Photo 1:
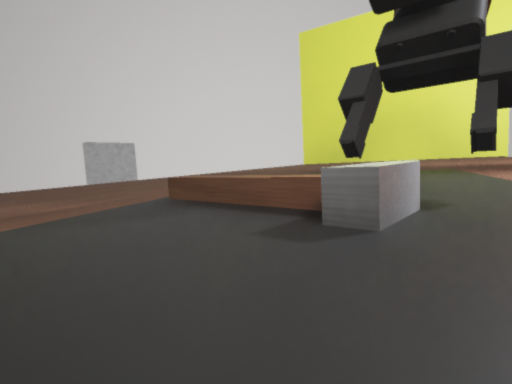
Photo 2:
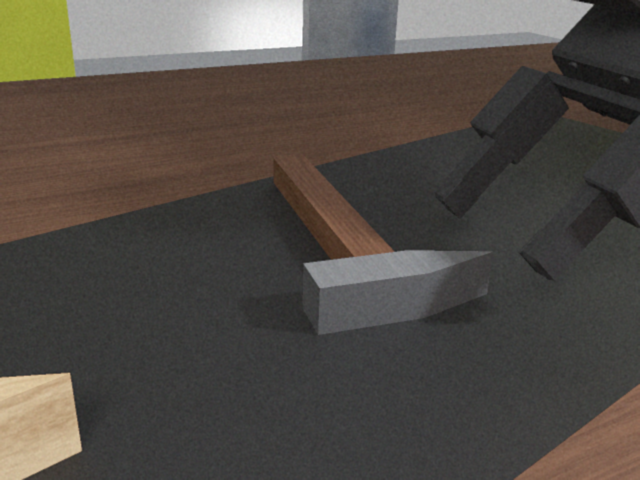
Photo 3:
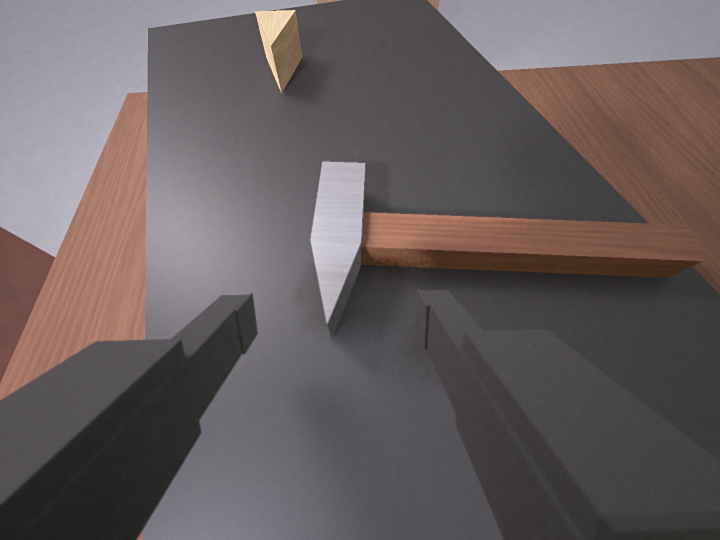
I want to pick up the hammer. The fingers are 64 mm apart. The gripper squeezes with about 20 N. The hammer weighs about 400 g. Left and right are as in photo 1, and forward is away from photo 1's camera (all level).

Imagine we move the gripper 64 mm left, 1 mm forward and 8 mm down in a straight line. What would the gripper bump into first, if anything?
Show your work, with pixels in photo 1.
Path of the gripper's tip: [408, 147] to [306, 165]
Height above the table: 33 mm to 25 mm
After 31 mm, a finger hits the hammer at [417, 160].
Answer: The hammer
